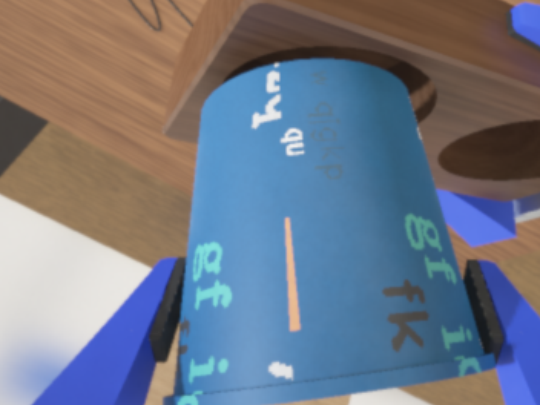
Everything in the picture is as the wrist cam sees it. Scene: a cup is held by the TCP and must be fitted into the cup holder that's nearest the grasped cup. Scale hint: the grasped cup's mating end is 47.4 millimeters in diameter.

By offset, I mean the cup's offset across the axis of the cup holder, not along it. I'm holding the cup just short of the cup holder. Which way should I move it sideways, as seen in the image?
Right.

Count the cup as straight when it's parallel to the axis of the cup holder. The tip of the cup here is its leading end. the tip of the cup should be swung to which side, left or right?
right

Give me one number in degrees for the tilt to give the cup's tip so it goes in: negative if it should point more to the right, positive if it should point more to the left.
-7°

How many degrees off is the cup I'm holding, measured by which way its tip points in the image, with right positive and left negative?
-7°

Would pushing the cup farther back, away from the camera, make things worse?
No

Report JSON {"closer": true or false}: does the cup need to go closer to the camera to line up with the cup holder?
{"closer": false}

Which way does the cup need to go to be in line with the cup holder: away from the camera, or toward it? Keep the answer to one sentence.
It needs to go away from the camera.
